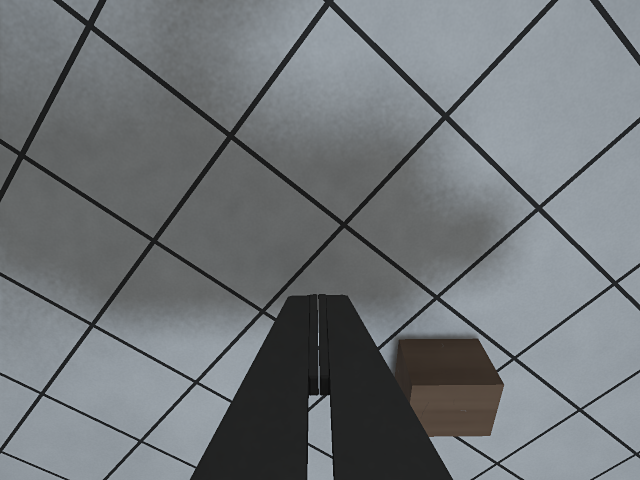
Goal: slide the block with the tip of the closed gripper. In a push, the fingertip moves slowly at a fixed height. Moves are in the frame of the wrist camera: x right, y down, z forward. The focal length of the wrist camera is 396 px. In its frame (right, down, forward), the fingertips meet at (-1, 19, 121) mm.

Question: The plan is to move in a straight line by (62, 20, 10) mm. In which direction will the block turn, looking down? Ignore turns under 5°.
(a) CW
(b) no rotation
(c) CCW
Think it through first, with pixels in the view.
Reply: The push goes from (317, 301) to (504, 356).
In the view, it goes mostly right.
The center of mass is at (443, 386). Projected to the push's height, it's at (440, 379).
The push's line passes above the center of mass.
Pushing right, above the center of mass, turns it clockwise.
Answer: a
